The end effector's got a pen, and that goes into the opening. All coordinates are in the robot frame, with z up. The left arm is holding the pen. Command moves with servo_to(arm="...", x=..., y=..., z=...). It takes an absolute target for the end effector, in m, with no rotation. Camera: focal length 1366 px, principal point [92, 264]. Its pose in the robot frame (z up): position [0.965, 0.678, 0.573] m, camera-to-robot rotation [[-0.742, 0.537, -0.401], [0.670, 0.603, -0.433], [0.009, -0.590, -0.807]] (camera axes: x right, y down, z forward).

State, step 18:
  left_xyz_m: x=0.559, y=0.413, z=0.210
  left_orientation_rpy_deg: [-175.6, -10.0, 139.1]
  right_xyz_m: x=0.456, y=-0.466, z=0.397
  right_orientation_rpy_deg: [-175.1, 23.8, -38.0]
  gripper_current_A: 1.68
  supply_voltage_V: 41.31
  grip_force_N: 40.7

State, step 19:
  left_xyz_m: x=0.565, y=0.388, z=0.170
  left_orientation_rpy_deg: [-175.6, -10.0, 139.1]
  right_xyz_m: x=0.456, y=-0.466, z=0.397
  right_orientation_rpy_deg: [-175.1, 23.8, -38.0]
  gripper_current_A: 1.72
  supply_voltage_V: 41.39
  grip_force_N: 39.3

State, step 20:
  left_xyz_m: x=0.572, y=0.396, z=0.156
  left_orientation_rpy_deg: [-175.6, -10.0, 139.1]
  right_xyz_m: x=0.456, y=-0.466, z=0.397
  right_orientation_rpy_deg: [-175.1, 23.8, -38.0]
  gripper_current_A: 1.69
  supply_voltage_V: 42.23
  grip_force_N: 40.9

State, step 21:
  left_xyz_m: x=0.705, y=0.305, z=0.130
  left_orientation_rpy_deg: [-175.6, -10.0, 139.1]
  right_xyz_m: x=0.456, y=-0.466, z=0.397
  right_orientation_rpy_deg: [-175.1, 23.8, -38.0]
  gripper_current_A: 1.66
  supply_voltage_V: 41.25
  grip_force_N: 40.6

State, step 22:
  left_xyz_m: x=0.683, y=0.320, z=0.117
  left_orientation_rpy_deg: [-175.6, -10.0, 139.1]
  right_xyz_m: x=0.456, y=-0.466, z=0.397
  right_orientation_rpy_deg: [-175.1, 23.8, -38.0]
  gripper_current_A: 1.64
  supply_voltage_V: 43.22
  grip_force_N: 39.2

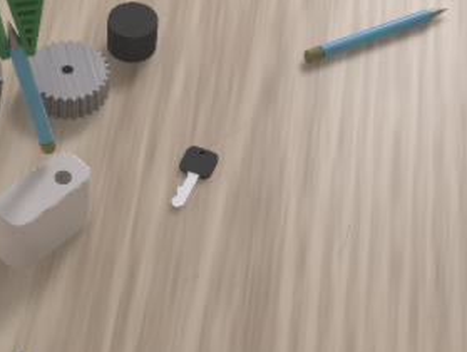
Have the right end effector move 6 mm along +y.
servo_to(arm="right", x=0.456, y=-0.460, z=0.397)
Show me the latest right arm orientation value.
[-175.1, 23.8, -38.0]
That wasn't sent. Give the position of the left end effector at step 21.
x=0.705, y=0.305, z=0.130
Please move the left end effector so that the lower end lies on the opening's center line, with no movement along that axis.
servo_to(arm="left", x=0.687, y=0.335, z=0.117)
